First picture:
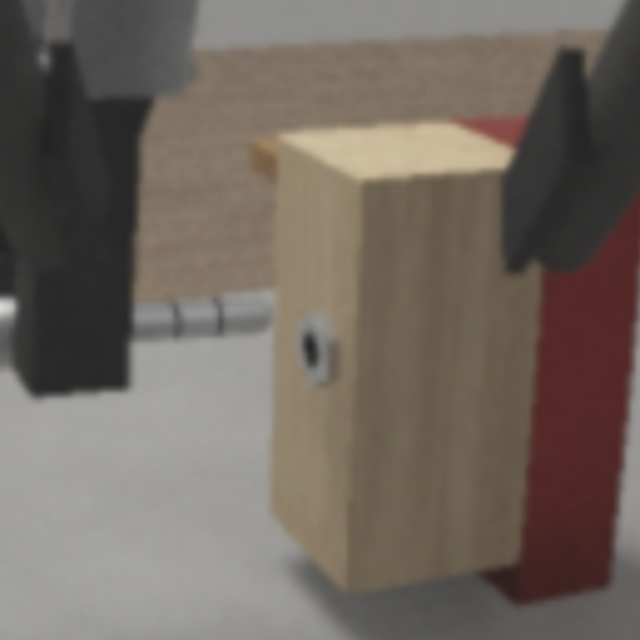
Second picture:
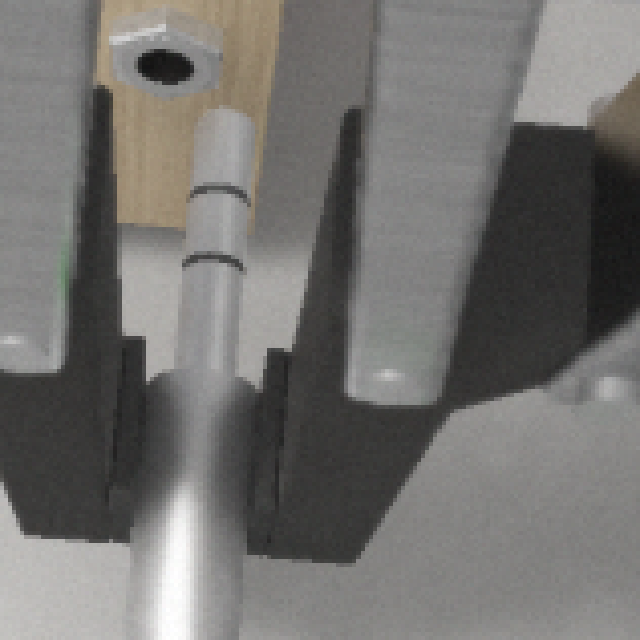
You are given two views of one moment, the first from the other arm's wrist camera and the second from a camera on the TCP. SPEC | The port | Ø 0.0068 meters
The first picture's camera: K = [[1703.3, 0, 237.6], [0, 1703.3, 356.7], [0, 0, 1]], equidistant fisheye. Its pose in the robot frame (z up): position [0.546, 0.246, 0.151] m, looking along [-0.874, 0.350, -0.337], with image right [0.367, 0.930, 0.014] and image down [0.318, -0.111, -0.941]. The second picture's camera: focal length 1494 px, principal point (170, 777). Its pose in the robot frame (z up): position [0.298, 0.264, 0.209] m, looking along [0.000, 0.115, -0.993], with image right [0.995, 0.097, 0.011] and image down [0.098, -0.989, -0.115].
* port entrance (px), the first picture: (311, 349)
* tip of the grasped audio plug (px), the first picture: (267, 313)
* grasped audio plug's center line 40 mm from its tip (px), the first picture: (35, 331)
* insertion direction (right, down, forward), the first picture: [0.93, -0.11, 0.35]
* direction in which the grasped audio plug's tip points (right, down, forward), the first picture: [0.93, -0.08, 0.37]
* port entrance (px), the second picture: (165, 66)
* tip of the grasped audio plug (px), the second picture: (226, 120)
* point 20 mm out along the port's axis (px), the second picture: (147, 235)
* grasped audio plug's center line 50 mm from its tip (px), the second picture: (185, 582)
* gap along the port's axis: 11.7 mm
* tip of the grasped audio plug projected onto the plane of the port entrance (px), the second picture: (237, 16)
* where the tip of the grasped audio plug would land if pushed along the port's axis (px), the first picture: (330, 306)
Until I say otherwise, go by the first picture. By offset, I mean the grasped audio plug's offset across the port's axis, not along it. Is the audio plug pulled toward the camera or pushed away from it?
pulled
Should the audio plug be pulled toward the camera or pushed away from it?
pushed
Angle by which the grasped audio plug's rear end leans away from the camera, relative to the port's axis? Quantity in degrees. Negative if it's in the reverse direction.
-1
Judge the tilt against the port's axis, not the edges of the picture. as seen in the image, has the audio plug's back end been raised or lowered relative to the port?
it's been raised.
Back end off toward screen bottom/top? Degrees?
Toward screen top, 2°
